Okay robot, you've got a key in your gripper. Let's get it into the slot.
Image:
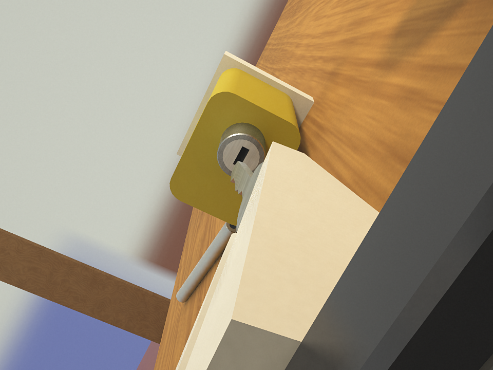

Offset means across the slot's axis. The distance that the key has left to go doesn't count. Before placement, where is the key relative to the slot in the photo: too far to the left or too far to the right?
It's too far to the left.
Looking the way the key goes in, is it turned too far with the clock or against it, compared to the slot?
Against it
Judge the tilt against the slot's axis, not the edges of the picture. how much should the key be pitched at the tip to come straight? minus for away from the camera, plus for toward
+11°
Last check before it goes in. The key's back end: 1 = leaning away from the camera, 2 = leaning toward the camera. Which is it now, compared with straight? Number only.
2
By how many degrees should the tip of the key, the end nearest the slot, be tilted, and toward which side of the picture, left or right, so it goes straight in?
11° to the right
